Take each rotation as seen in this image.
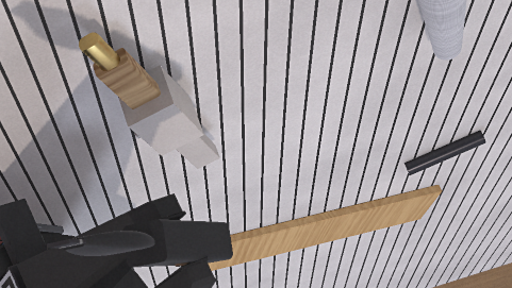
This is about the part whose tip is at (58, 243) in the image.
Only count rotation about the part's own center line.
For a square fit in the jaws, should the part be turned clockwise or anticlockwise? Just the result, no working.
Anticlockwise
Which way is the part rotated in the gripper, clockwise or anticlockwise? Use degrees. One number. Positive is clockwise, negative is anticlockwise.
17
